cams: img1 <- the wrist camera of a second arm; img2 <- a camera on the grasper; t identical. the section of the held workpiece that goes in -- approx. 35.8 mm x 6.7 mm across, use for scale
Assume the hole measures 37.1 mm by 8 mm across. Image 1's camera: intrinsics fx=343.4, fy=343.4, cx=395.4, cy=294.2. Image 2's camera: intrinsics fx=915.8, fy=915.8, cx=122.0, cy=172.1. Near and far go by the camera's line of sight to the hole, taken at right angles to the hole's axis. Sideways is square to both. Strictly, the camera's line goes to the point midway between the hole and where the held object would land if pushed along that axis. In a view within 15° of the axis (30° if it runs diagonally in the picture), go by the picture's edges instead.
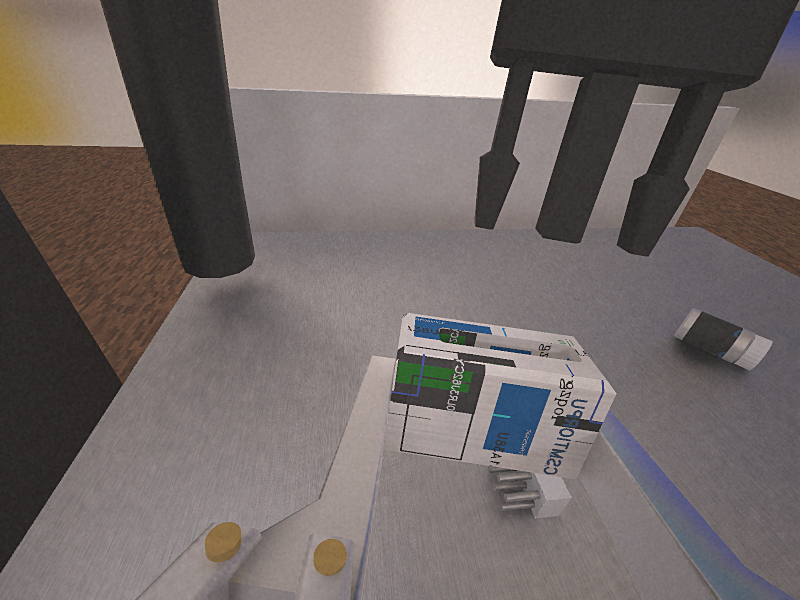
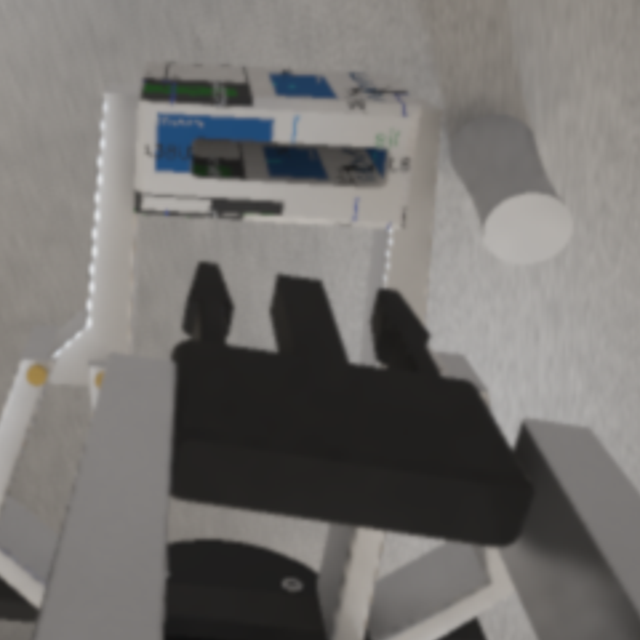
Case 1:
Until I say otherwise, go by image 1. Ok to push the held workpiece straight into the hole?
No. Turn the held workpiece 5.6° counterclockwise, as seen from its rear end. Shift the held workpiece 3.3 mm left and 11.5 mm away from the camera. Then guide it straight in.
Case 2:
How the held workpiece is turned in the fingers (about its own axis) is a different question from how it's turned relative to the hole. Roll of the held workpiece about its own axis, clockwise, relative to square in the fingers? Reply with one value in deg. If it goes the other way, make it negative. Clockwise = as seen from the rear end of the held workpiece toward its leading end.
0.0
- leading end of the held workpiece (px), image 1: [555, 237]
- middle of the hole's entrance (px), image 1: [508, 344]
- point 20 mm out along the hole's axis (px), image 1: [528, 274]
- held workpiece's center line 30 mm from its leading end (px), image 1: [616, 58]
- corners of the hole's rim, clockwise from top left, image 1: [438, 326], [571, 346], [584, 362], [439, 341]
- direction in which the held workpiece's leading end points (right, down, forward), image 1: [-0.13, 0.90, 0.41]
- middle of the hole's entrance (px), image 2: [289, 163]
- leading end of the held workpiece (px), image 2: [295, 294]
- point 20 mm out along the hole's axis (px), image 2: [300, 198]
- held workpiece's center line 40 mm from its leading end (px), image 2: [334, 444]
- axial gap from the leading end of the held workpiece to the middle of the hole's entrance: 32.1 mm
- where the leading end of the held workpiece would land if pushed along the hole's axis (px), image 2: [278, 222]
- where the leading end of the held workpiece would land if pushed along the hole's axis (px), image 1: [514, 370]
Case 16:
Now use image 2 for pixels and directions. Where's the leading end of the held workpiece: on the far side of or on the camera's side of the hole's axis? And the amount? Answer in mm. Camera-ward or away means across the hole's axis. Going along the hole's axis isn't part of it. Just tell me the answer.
far side, 11.0 mm
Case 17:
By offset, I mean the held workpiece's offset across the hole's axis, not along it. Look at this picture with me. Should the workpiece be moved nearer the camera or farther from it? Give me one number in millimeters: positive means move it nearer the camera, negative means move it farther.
+11.0 mm
